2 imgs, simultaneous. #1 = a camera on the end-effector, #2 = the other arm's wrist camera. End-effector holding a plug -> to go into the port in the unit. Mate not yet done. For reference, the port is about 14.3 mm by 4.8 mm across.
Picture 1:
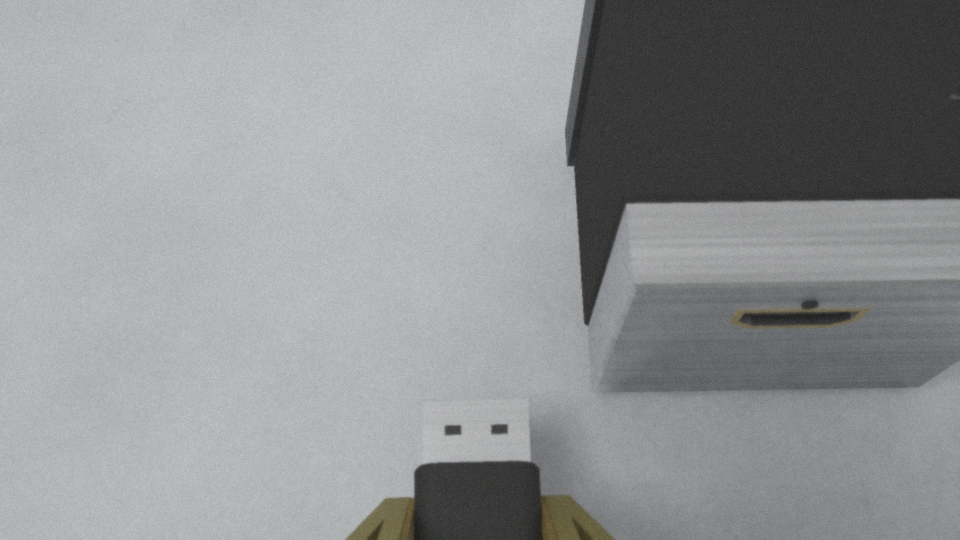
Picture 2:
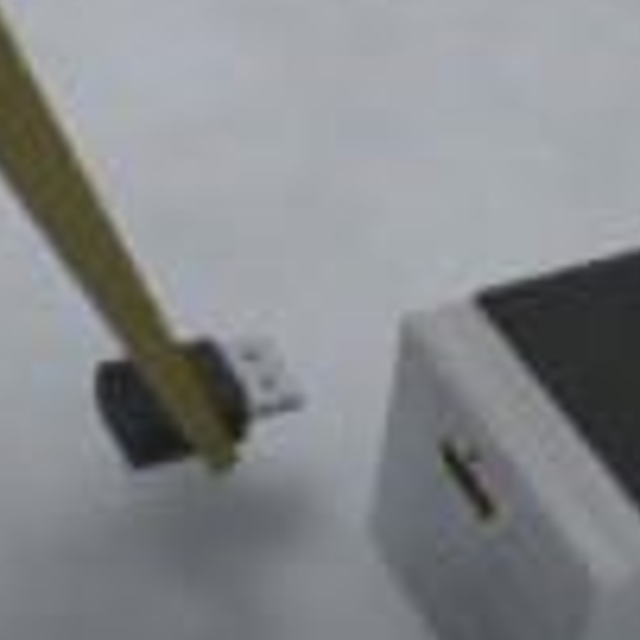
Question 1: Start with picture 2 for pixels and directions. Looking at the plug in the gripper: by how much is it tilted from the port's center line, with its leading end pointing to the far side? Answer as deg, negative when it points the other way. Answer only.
0
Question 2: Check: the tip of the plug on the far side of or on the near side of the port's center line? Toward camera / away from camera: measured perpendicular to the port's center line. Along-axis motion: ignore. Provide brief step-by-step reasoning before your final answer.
Picture 2: leading end at (284, 374), port at (468, 483)
Picture 1: leading end at (475, 402), port at (796, 318)
Let g be the gap along the axis, d the offset away from picture 2's camera, and s the offset downward in picture 2
s ≈ -21.4 mm
In picture 2 it looks 21.2 mm out along the axis: 0.9 g + 0.43 d + 0.02 s = 21.2
In picture 1 it looks -42.5 mm across the axis (right is positive): -0.88 d + 0.48 s = -42.5
Solving: g = 6.5 mm, d = 36.6 mm
Answer: Far side
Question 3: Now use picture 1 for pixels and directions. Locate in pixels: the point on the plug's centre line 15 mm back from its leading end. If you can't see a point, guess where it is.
(477, 515)
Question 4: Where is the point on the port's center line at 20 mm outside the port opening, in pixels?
(821, 478)
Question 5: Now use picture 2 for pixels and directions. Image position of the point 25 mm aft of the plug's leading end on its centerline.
(126, 415)
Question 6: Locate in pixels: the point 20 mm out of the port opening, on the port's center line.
(331, 524)
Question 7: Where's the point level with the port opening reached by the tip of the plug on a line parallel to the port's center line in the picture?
(323, 363)
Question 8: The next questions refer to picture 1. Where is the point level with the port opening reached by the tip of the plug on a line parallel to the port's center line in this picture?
(475, 356)
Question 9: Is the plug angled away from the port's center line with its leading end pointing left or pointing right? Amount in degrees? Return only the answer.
0°
